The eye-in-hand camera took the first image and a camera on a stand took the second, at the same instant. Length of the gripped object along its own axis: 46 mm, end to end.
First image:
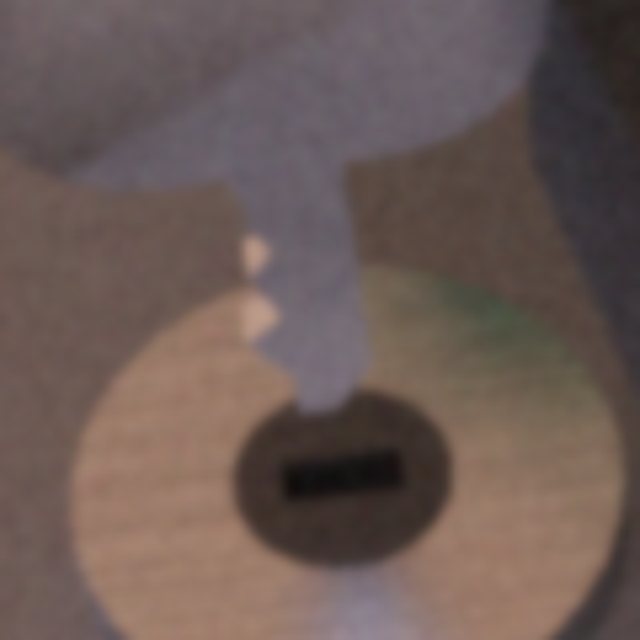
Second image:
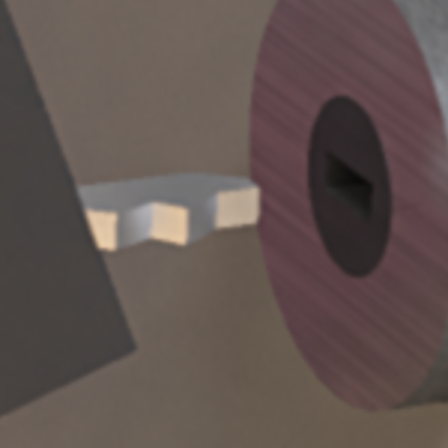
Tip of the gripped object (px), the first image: [316, 392]
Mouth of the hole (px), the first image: [342, 475]
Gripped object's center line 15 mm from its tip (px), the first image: [282, 200]
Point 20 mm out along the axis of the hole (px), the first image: [297, 232]
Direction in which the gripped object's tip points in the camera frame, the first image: [0.17, 0.75, 0.64]
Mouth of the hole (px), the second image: [349, 186]
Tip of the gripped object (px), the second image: [251, 200]
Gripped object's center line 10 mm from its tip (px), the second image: [114, 217]
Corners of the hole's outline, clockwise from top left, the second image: [328, 149], [374, 184], [370, 224], [325, 189]
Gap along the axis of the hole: 8 mm
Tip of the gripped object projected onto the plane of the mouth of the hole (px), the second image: [353, 187]
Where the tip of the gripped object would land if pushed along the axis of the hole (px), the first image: [332, 479]

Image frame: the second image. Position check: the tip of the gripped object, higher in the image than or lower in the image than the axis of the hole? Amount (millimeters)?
0 mm

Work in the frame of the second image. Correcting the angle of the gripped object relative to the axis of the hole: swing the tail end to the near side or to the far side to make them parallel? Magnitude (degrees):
1 degree to the near side

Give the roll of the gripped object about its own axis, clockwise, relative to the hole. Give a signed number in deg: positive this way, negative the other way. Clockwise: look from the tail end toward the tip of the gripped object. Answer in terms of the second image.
-1

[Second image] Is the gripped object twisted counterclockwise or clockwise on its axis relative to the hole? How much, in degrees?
1 degree counterclockwise

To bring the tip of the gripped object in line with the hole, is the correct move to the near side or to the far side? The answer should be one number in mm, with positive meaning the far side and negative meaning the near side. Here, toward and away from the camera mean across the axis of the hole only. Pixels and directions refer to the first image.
0
